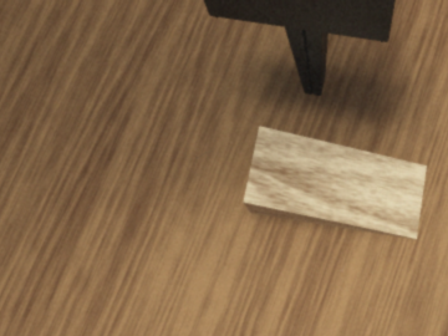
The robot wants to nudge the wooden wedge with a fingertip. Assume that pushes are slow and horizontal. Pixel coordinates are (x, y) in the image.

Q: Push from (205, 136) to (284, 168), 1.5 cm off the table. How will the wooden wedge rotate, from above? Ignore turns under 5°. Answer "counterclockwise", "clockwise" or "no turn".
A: no turn
